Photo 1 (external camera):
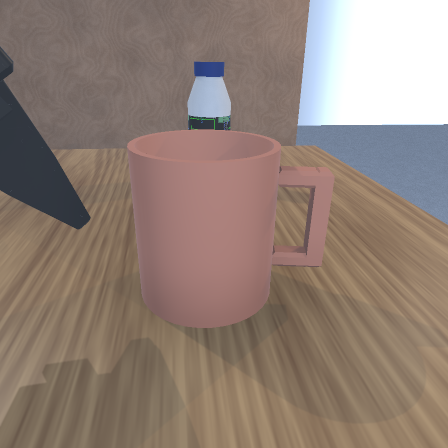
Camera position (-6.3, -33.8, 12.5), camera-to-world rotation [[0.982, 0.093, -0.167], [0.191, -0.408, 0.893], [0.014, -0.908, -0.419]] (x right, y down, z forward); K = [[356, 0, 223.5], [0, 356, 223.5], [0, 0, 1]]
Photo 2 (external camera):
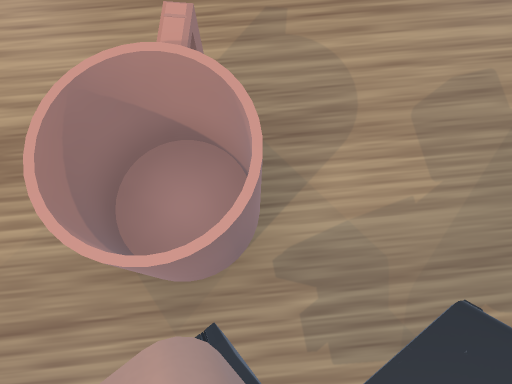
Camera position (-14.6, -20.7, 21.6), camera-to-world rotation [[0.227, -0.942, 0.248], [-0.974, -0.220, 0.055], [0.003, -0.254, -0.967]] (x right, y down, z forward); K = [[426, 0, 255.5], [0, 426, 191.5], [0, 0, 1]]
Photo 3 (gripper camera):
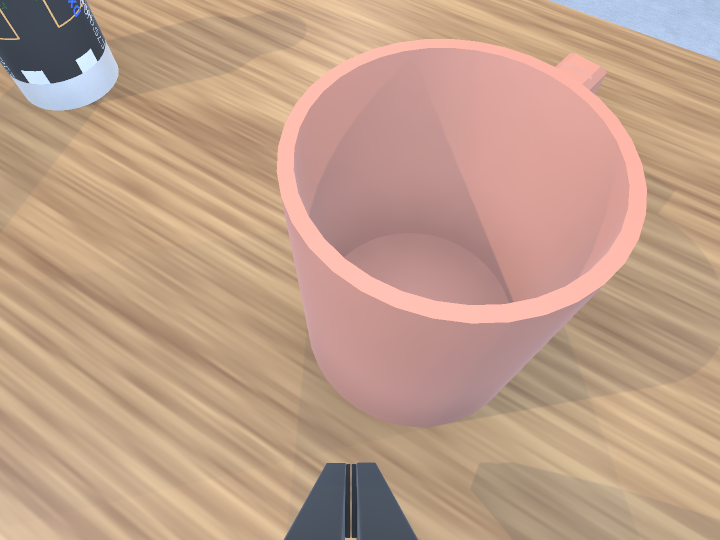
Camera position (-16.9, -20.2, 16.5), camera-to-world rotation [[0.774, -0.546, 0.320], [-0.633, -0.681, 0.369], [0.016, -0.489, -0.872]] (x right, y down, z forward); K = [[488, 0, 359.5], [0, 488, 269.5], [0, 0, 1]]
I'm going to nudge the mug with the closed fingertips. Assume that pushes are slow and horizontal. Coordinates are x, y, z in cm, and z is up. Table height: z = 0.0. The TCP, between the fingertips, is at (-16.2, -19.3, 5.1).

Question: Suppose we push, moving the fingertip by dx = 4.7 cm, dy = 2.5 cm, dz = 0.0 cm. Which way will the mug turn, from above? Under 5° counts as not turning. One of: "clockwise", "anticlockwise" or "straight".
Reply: straight

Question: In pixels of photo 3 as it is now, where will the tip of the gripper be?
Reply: (430, 280)

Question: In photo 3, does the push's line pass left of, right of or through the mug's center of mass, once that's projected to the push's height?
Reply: Through it

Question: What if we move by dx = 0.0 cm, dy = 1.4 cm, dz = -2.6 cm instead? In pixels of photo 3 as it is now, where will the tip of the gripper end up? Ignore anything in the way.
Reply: (318, 446)

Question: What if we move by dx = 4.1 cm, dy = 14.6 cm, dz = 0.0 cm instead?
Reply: (182, 52)

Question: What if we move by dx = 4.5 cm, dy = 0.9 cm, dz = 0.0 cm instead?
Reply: (468, 326)

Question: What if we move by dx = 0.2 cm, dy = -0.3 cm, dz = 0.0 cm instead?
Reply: (364, 484)

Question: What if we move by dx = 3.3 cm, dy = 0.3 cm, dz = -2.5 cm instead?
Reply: (435, 398)

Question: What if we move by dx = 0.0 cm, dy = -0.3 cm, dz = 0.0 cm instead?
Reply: (361, 492)
